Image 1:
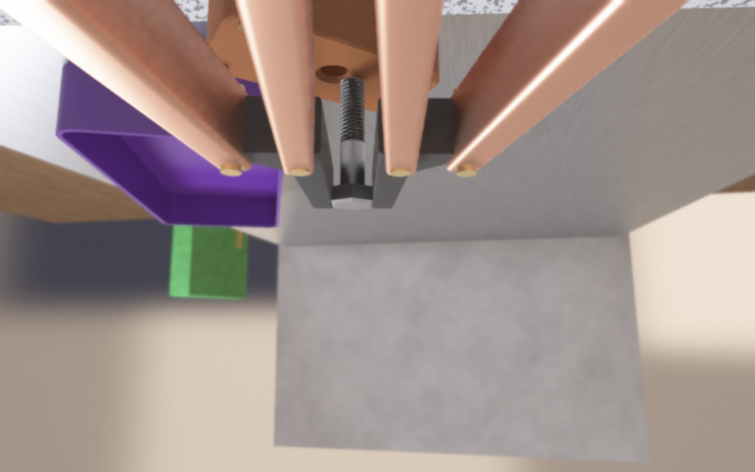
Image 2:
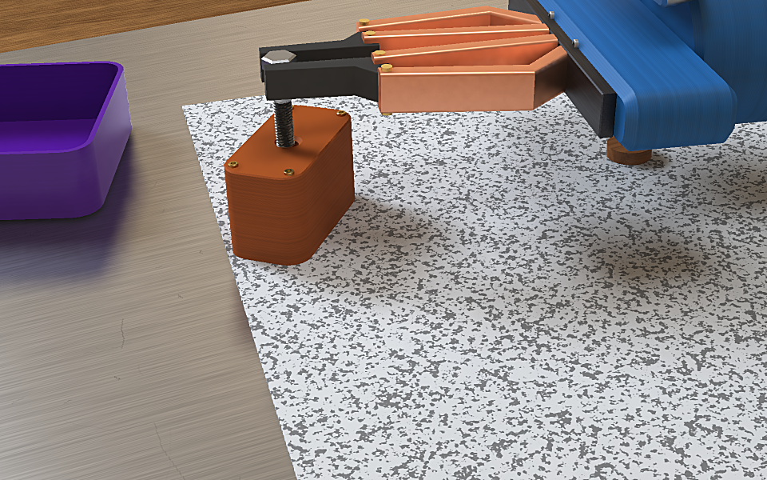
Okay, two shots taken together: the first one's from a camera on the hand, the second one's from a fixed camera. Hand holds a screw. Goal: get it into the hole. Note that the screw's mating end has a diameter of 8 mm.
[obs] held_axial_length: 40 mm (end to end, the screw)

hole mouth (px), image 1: (334, 74)
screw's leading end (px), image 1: (352, 81)
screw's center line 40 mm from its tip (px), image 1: (352, 204)
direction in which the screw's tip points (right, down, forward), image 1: [-0.01, -0.99, 0.16]
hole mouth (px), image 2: (288, 141)
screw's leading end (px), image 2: (285, 144)
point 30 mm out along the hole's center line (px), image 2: (283, 76)
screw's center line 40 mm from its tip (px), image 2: (278, 56)
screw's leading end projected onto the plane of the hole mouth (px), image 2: (285, 147)
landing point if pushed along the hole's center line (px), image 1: (352, 77)
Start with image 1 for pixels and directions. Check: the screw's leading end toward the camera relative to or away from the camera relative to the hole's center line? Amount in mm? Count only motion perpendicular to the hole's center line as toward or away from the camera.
away, 1.6 mm
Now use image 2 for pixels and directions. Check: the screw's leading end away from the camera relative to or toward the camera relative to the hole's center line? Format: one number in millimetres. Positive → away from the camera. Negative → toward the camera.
-6.0
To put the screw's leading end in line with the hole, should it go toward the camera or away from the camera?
away
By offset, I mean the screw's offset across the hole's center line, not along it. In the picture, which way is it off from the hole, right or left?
left
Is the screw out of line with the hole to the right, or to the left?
left
